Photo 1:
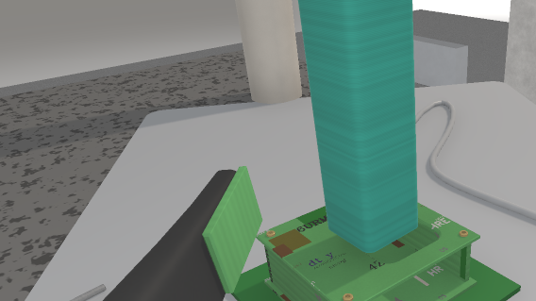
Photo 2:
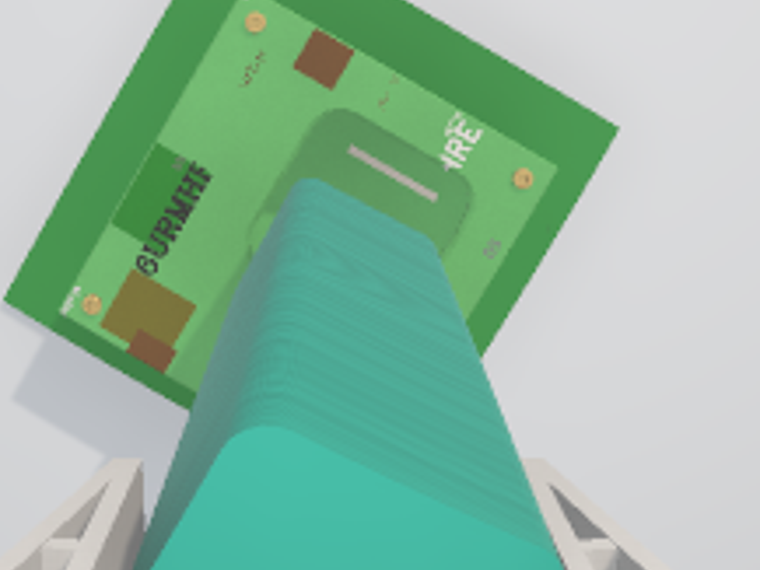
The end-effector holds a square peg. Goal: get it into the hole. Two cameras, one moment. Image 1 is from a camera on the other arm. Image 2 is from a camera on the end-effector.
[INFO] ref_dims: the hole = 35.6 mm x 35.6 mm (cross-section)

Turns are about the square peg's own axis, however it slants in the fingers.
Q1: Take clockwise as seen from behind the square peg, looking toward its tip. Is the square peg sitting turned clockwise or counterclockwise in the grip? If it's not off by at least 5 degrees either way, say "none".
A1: Clockwise

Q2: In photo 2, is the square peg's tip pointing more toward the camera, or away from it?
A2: Away
